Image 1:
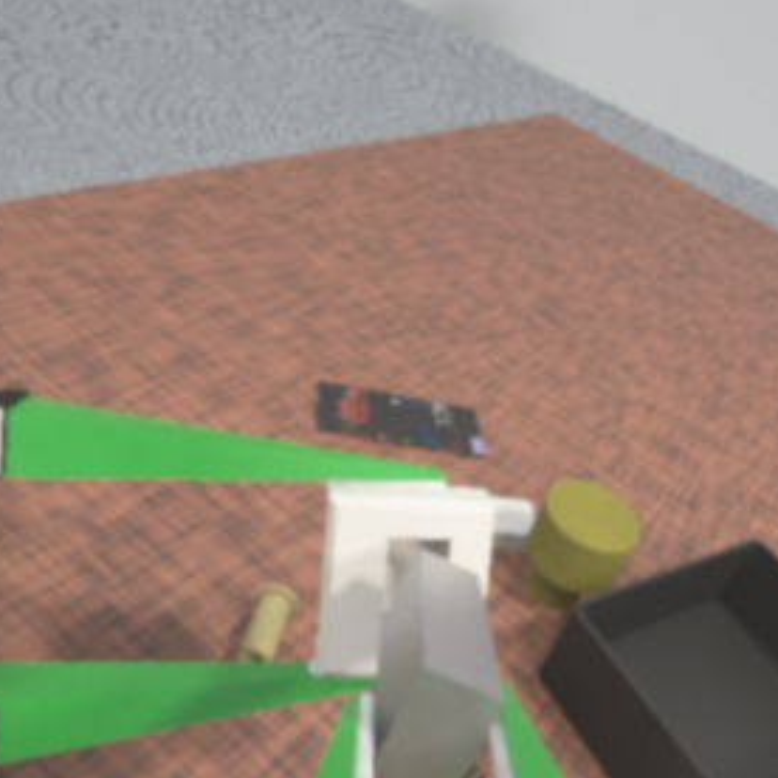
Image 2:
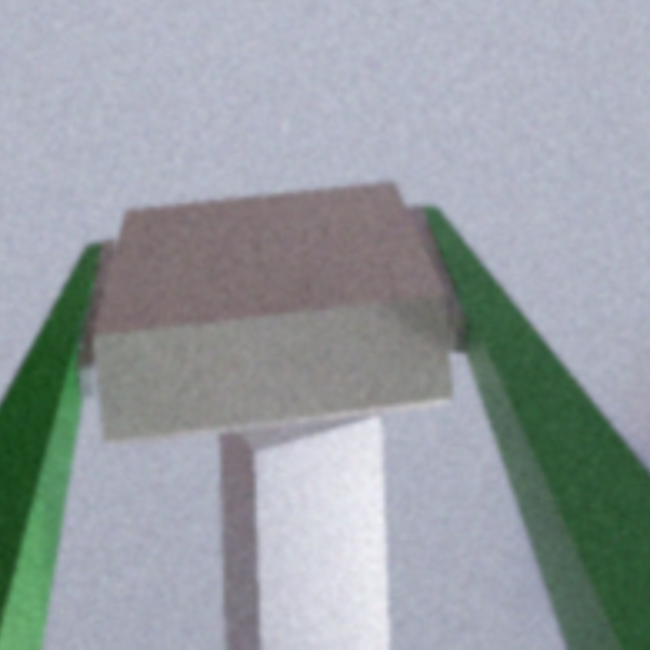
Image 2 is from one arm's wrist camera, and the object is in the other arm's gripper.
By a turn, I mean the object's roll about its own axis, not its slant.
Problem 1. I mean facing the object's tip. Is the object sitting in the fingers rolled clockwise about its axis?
No
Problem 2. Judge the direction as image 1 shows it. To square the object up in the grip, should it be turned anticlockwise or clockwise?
Anticlockwise
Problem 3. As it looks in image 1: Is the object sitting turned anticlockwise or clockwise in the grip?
Clockwise
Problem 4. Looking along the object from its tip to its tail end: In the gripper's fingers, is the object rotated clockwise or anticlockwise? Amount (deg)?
31 degrees anticlockwise
